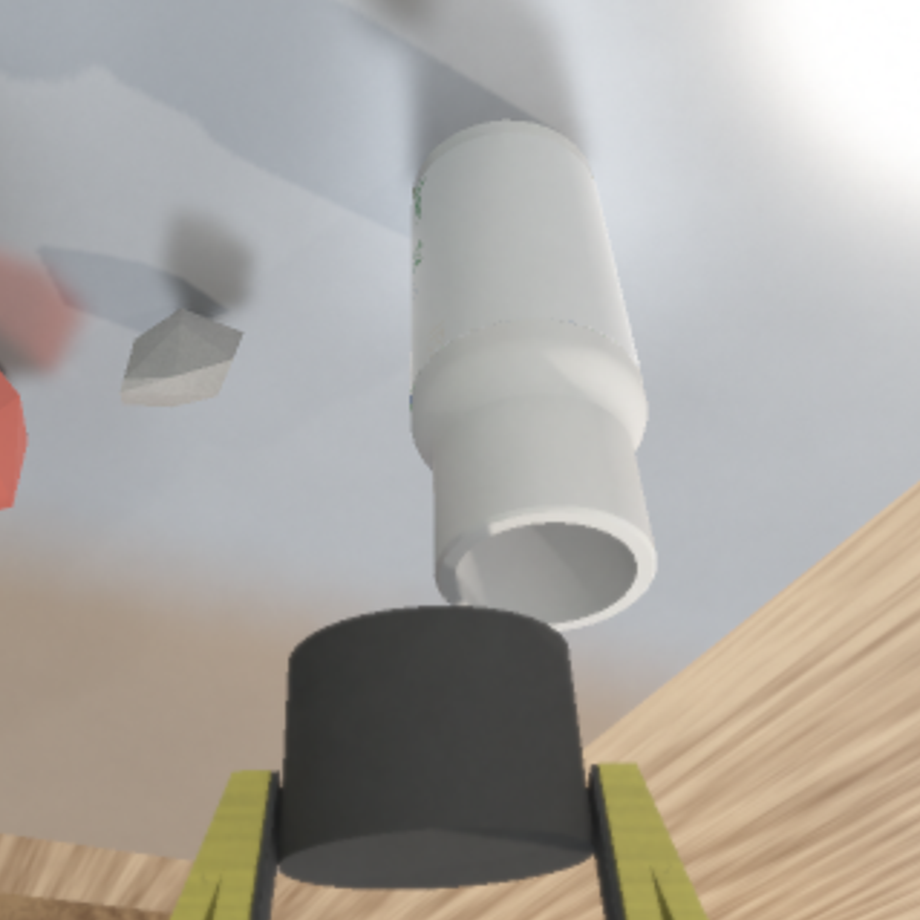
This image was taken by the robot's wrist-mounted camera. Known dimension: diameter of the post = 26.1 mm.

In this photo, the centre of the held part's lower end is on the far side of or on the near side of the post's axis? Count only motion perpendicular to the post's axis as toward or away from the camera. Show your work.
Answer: Leading end at (429, 658), post at (545, 576)
Gap along the axis ≈ 10.7 mm
Pushed straight on, it lands at (428, 571)
Its miss has a component of 11.4 px to the near side
Scale that way ≈ 4.81 px/mm
Offset = 11.4 / 4.81 = 2.4 mm
Answer: Near side

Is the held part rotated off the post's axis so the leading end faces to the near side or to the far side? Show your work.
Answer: If it were straight, the held part would be seen about 62° from end-on
It's seen about 71° from end-on
Its back end leans 71 - 62 = 9° to the far side, so its leading end points to the near side
Answer: Near side

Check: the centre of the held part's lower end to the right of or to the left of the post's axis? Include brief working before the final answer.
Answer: Leading end at (429, 658), post at (545, 576)
Gap along the axis ≈ 10.7 mm
Pushed straight on, it lands at (428, 571)
Its miss has a component of 116.8 px left
Scale that way ≈ 8.59 px/mm
Offset = 116.8 / 8.59 = 13.6 mm
Answer: Left
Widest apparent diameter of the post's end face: 214 px
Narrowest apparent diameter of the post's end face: 119 px
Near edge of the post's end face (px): (546, 512)
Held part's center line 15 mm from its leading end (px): (435, 814)
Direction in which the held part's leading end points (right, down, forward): [-0.05, -0.77, 0.64]
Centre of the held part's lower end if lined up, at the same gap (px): (555, 663)
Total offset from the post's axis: 13.8 mm
